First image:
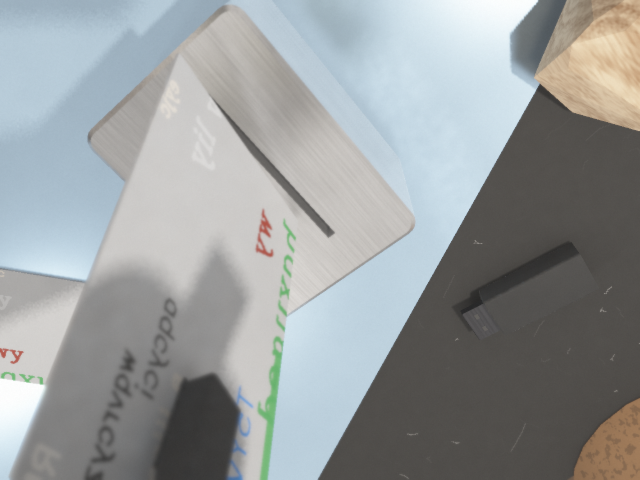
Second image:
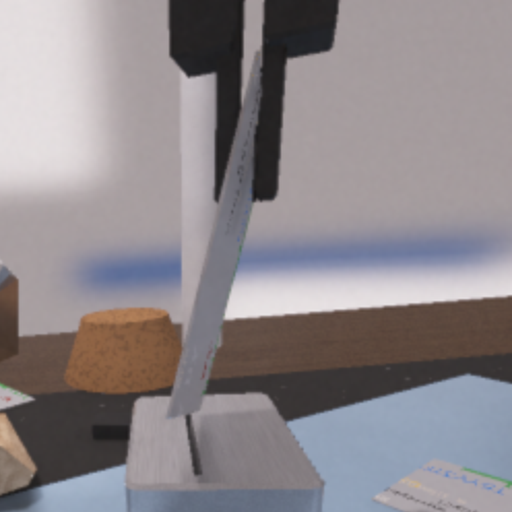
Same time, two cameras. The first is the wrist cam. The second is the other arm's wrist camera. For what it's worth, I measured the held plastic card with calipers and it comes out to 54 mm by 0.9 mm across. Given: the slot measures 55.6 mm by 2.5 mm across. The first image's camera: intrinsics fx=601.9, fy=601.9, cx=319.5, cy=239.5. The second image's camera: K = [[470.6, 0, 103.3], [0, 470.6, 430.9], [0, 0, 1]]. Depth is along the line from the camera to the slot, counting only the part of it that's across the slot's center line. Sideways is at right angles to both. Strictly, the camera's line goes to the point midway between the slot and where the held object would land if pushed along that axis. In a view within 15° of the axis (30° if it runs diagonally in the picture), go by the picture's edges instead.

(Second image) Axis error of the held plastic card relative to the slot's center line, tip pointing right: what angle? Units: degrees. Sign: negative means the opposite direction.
-14

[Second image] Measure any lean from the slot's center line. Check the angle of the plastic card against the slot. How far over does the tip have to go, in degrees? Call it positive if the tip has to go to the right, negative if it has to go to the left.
+14°

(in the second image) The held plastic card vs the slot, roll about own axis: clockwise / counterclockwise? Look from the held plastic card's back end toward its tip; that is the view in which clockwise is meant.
Clockwise

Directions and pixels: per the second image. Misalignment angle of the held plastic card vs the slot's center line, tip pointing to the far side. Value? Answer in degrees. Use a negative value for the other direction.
-16

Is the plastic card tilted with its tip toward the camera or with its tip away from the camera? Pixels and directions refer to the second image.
It's tilted 16° with its tip toward the camera.

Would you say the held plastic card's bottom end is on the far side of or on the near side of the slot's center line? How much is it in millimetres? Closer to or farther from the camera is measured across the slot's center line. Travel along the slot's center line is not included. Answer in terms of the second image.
7.3 mm to the near side

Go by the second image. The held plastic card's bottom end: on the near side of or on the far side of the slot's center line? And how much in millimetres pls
7.3 mm to the near side
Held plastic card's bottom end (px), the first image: [244, 147]
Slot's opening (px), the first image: [263, 160]
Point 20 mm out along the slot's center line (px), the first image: [253, 191]
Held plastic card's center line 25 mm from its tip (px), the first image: [227, 226]
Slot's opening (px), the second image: [191, 434]
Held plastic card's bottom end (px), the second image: [185, 414]
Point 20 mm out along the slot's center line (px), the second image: [191, 376]
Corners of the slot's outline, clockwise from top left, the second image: [183, 406], [189, 405], [202, 475], [193, 475]
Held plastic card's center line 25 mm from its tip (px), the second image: [206, 333]
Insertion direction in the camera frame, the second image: [0.07, 0.92, 0.39]
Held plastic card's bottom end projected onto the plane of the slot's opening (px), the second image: [186, 444]
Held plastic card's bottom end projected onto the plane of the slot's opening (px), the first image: [250, 133]

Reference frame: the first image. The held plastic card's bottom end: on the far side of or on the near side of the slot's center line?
Near side

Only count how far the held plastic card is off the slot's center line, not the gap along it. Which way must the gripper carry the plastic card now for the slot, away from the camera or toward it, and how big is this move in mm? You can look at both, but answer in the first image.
Away from the camera, 5.3 mm.

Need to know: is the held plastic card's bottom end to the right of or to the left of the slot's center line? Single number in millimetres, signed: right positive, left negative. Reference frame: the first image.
-5.2

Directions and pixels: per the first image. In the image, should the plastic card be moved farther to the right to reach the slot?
Yes
